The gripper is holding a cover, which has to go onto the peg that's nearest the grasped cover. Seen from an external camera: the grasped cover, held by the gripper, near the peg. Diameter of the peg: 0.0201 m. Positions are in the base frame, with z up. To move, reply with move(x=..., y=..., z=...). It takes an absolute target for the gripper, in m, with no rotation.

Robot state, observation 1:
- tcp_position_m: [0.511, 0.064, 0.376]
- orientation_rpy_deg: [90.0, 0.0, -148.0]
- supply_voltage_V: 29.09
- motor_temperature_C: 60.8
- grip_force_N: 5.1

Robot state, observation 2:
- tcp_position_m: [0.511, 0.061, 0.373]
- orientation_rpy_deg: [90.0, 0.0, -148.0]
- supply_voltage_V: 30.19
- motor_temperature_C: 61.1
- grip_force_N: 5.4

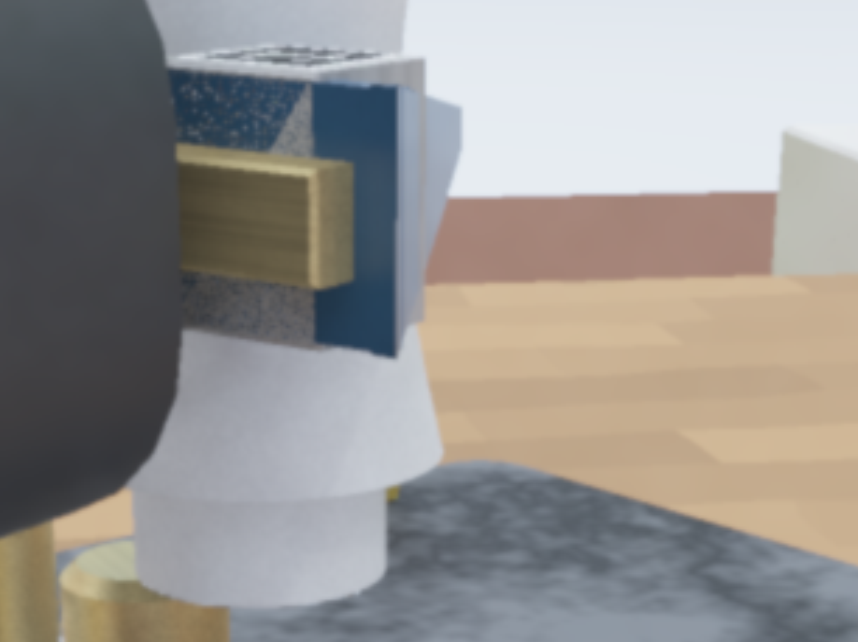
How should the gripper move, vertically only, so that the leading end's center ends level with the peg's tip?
move(x=0.511, y=0.061, z=0.373)

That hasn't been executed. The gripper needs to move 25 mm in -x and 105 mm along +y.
move(x=0.486, y=0.166, z=0.373)
